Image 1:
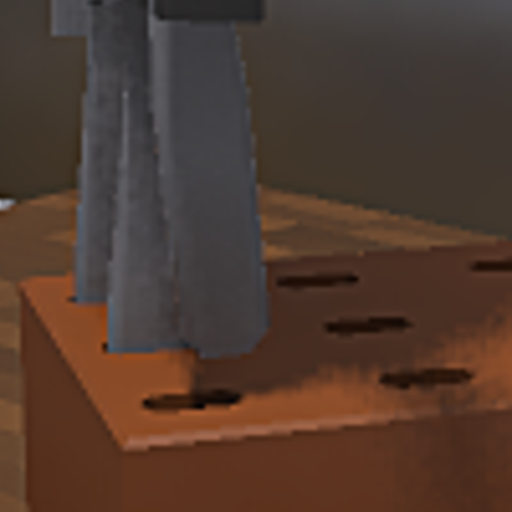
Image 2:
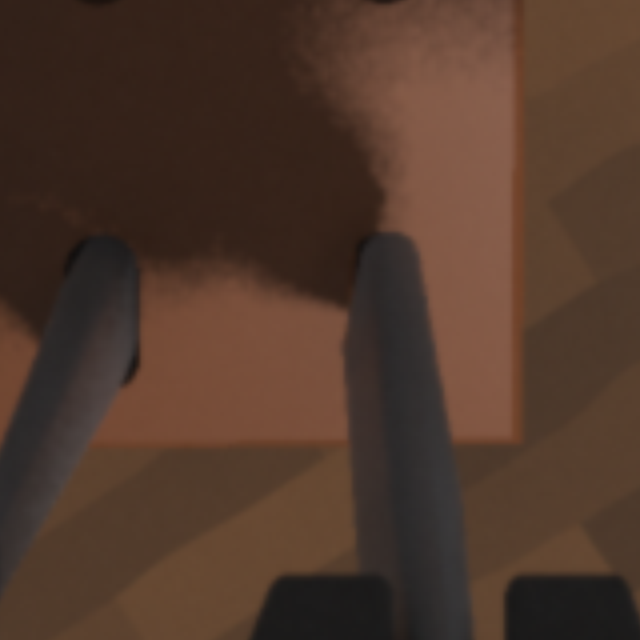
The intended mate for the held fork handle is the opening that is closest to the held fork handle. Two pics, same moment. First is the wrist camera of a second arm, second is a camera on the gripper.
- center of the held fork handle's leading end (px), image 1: (227, 351)
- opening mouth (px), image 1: (192, 400)
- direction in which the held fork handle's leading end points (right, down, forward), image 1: [0.08, 0.90, 0.43]
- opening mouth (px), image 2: (385, 310)
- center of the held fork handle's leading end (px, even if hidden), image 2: (378, 281)
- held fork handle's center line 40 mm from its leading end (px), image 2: (410, 544)
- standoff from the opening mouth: 0.007 m
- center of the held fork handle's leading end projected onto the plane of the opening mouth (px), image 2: (379, 254)
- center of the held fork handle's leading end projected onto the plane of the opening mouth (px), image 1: (227, 396)
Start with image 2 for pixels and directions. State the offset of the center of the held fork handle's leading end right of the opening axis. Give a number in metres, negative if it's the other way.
-0.001
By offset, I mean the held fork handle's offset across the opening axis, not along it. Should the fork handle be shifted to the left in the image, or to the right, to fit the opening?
It should be shifted to the right.
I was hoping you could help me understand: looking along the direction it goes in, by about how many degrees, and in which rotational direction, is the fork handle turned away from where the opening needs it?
12° clockwise
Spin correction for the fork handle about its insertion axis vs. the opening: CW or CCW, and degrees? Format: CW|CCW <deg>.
CCW 12
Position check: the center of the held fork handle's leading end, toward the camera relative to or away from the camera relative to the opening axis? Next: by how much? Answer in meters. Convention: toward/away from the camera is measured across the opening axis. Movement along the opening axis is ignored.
toward, 0.006 m
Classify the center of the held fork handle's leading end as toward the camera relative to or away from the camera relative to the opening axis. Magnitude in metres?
toward, 0.006 m
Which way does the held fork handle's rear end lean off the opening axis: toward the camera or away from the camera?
away
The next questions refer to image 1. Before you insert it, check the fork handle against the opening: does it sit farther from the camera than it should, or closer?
Farther
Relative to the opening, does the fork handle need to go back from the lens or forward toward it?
Forward toward the lens, 2 mm.
